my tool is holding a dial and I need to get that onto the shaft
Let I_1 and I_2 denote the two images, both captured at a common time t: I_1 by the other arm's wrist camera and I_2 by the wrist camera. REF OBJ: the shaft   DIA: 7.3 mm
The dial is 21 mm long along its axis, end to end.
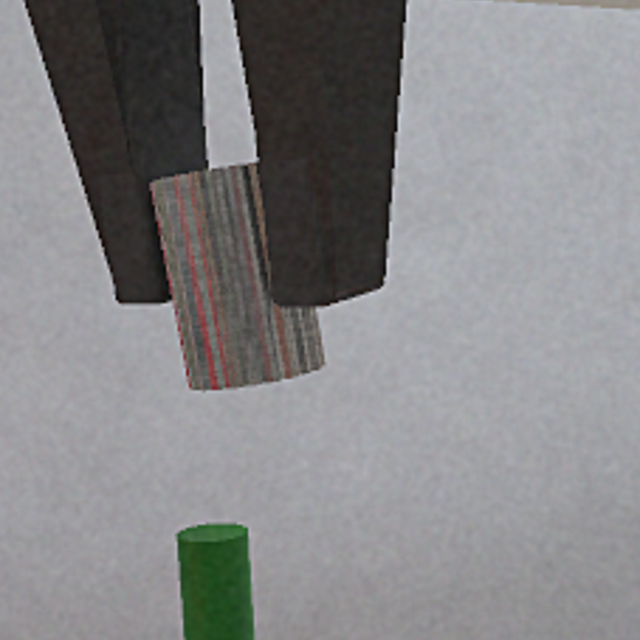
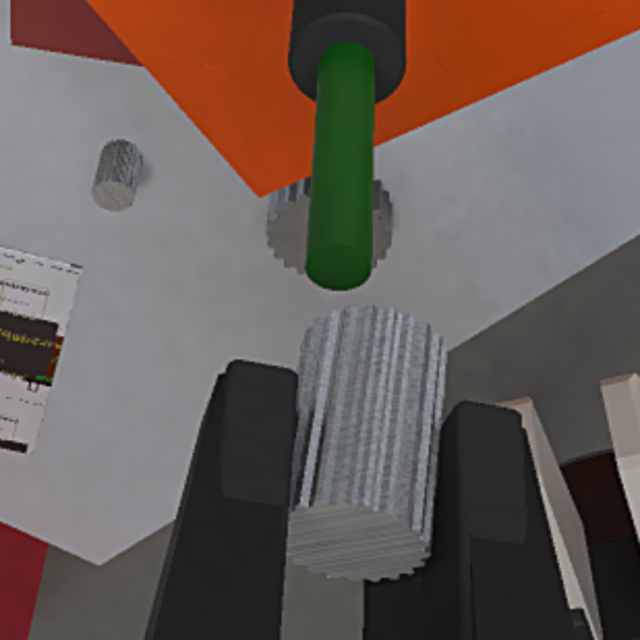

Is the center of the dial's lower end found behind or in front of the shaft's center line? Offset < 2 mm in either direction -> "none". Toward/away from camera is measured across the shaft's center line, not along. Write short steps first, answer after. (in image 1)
Image 1: leading end at (257, 375), shaft at (212, 532)
Image 2: leading end at (375, 350), shaft at (338, 268)
Let g be the gap along the axis, d the offset away from image 1's camera, and s the offset to the right in image 1
s ≈ 5.7 mm
In image 1 it looks 15.7 mm out along the axis: 0.97 g + 0.25 d - 0.01 s = 15.7
In image 2 it looks 7.9 mm out along the axis: 0.72 g - 0.62 d - 0.31 s = 7.9
Solving: g = 15.6 mm, d = 2.5 mm
So: Behind
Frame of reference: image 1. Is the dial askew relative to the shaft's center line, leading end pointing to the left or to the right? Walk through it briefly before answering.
Leading end at (257, 375)
20 mm back along its center line: (222, 180)
If it were straight, that would be at (246, 177)
The difference has a component of 23.3 px to the left
At about 10.05 px/mm, that's 23.3 / 10.05 = 2.3 mm
Its tail end leans asin(2.3 / 20) = 7° that way, so its leading end points to the right
So: Right
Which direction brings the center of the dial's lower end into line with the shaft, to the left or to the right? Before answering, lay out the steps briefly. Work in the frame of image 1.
Leading end at (257, 375), shaft at (212, 532)
Gap along the axis ≈ 15.6 mm
Pushed straight on, it lands at (266, 522)
Its miss has a component of 54.8 px to the right
Scale that way ≈ 9.69 px/mm
Offset = 54.8 / 9.69 = 5.7 mm
So: Left
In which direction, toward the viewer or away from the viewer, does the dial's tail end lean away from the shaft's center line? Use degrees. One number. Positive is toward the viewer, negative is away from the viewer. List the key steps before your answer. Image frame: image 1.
If it were straight, the dial would be seen about 83° from end-on
It's seen about 83° from end-on
Its tail end leans 83 - 83 = 0°
So: 0
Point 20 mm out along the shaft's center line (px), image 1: (199, 337)
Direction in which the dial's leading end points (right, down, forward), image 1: [0.16, 0.97, 0.18]
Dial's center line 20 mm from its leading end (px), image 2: (349, 534)
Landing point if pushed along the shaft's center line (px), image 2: (376, 237)
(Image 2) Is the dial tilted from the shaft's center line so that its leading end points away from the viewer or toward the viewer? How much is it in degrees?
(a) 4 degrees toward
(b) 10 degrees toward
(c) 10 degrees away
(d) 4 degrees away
a
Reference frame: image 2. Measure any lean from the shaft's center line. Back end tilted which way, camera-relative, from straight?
Away from the camera.
